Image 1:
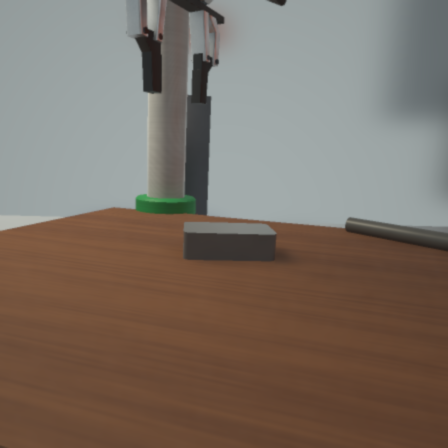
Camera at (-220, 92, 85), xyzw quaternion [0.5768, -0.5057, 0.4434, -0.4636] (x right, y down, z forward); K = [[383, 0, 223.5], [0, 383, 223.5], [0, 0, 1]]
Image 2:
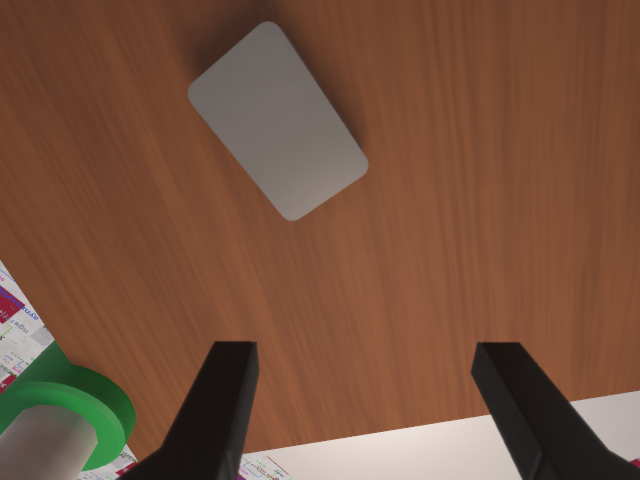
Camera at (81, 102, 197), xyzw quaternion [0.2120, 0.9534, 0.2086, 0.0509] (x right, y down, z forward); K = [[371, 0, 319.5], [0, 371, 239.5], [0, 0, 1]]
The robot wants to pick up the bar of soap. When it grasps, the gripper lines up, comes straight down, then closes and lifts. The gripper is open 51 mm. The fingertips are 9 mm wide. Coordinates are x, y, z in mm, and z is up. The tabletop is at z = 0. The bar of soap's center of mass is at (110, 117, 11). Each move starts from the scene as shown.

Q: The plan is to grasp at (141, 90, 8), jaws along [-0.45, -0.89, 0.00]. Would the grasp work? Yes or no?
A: No

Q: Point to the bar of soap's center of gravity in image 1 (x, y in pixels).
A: (227, 240)

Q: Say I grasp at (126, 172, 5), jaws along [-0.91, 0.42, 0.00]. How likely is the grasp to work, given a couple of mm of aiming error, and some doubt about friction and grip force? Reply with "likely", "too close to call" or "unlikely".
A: unlikely
